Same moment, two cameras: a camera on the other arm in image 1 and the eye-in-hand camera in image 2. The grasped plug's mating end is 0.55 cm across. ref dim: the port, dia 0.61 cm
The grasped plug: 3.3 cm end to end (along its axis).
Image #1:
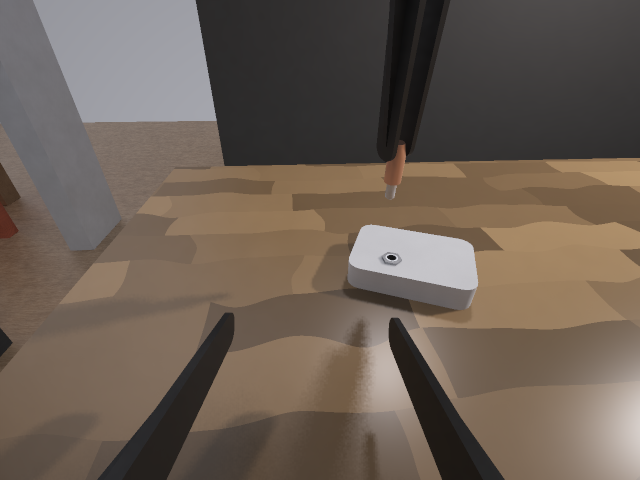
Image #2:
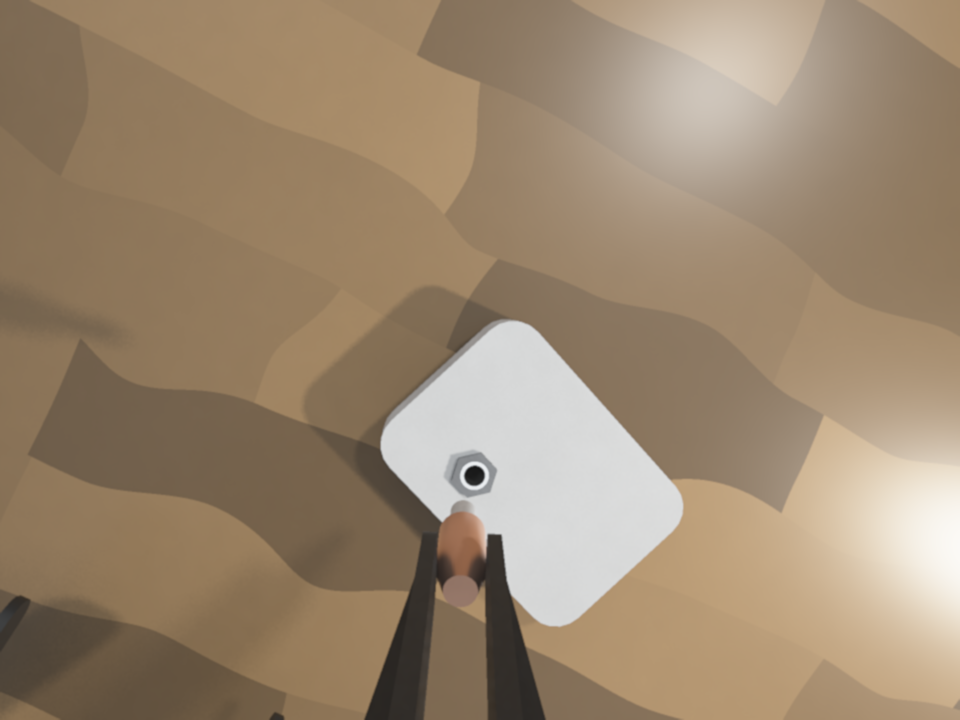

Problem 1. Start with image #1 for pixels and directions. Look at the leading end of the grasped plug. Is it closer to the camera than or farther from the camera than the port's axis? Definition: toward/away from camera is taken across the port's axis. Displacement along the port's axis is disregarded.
Closer
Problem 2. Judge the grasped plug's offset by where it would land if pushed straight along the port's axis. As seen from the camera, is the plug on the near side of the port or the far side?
near
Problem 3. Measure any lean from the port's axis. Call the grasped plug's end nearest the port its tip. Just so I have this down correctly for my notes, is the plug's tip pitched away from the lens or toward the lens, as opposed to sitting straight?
Away
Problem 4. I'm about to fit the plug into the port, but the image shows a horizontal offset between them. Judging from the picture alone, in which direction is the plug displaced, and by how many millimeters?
Left, 7 mm.
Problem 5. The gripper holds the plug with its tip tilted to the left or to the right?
The tip is tilted to the left.
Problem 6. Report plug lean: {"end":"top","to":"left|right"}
{"end":"top","to":"right"}
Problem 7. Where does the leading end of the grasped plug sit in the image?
[389, 197]
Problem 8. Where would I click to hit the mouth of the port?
[391, 257]
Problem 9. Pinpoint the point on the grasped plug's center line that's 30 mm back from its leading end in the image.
[397, 148]
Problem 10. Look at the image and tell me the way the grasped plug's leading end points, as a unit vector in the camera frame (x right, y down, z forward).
[0.01, 0.73, 0.68]
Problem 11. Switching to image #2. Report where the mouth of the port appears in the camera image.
[474, 475]
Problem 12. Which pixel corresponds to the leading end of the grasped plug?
[463, 510]
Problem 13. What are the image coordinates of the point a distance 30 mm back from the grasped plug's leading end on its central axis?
[460, 581]
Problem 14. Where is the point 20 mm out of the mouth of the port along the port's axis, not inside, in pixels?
[481, 495]
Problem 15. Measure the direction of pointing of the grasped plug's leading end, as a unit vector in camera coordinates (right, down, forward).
[-0.01, -0.21, 0.98]
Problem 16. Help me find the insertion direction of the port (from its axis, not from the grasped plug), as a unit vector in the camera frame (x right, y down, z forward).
[-0.09, -0.09, 0.99]
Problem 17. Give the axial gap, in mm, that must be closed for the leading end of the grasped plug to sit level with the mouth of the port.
43 mm
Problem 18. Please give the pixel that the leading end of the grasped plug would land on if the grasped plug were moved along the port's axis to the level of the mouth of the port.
[452, 463]
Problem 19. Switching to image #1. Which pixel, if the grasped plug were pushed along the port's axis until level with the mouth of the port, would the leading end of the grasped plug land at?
[380, 257]
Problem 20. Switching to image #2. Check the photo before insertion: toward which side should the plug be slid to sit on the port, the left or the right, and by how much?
The right, 6 mm
